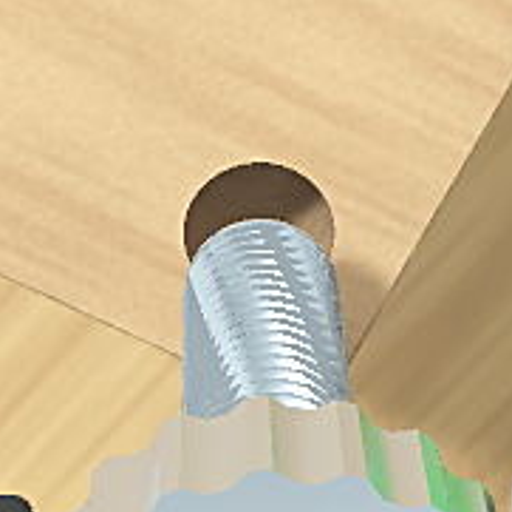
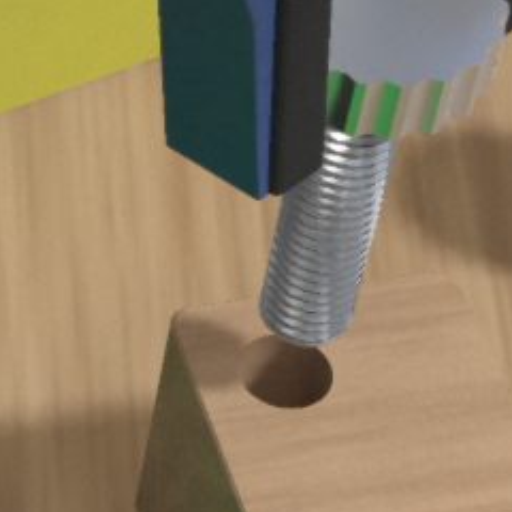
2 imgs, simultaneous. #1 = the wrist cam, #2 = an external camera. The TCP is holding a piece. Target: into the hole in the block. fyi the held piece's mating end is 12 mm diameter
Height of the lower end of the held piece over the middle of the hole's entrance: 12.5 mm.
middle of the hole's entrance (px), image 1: (259, 233)
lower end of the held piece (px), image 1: (260, 287)
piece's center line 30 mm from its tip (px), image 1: (270, 470)
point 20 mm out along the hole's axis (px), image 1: (263, 336)
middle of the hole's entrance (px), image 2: (284, 371)
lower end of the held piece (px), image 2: (304, 313)
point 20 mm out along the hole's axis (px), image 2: (308, 272)
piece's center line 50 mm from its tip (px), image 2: (370, 39)
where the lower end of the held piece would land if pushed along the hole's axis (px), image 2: (289, 374)
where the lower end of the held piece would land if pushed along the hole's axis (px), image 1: (257, 225)
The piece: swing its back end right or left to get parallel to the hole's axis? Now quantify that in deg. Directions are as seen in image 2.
0 degrees
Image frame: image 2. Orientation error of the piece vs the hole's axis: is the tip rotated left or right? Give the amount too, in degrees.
0 degrees
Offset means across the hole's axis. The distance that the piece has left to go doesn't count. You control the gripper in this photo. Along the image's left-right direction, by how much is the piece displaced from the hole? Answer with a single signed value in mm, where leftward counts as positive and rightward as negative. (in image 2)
-1 mm
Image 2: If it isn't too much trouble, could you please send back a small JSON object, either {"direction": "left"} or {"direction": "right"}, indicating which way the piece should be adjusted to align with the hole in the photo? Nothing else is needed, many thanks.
{"direction": "left"}
